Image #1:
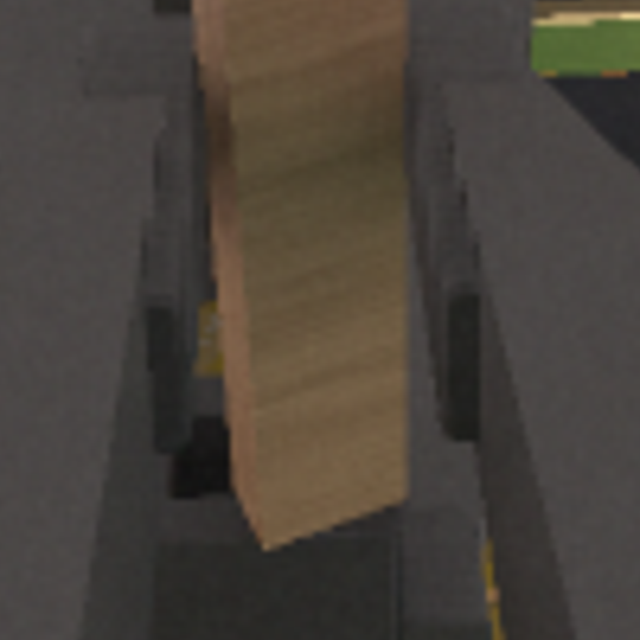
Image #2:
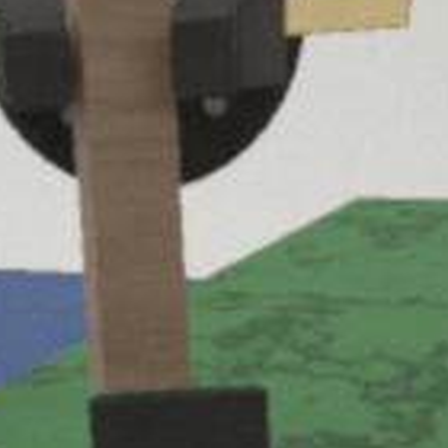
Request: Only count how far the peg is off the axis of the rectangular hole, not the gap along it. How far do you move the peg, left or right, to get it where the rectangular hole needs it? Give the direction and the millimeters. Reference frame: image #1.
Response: 5.1 mm left
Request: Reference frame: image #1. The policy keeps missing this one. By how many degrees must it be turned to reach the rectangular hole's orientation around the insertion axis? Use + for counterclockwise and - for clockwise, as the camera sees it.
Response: -20.6°
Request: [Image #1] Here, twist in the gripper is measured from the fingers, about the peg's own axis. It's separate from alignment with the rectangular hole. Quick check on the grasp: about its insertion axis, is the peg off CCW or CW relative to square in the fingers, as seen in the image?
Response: CCW
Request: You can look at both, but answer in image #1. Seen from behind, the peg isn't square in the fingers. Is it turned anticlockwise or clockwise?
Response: anticlockwise
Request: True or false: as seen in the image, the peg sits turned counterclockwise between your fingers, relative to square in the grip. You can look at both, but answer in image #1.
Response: True
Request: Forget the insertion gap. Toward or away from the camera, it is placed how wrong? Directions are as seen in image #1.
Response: Too much toward the camera
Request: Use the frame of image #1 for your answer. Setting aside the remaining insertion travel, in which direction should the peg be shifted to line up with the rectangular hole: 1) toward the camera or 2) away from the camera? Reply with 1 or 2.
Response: 2
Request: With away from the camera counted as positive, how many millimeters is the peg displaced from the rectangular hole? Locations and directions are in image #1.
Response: -5.0 mm
